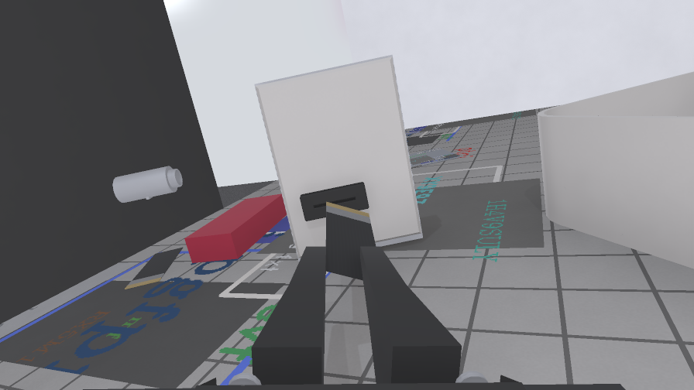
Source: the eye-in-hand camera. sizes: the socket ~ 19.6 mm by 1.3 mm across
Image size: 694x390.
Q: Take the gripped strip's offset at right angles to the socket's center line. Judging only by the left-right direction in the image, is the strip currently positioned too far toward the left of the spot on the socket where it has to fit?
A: No
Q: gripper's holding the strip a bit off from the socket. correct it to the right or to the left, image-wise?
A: to the left
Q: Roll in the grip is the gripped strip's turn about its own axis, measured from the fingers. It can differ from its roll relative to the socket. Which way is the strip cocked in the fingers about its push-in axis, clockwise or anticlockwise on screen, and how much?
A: clockwise, 17°
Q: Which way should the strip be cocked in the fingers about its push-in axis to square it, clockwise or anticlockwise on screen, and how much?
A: anticlockwise, 17°
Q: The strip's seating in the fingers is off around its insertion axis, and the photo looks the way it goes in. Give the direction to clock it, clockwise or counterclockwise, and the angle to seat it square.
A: counterclockwise, 17°
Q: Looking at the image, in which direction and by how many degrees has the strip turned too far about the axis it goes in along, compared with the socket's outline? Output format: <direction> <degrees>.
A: clockwise 29
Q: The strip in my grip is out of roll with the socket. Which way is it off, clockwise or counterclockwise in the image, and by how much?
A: Clockwise, by 29°.
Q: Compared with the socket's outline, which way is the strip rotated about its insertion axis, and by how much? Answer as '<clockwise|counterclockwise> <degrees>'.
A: clockwise 29
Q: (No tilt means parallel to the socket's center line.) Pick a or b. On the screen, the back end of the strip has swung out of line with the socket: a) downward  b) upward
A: a
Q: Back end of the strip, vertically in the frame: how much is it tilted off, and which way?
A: 8°, down
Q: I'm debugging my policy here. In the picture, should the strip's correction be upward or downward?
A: Downward
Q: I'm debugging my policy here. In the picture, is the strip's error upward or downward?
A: Upward
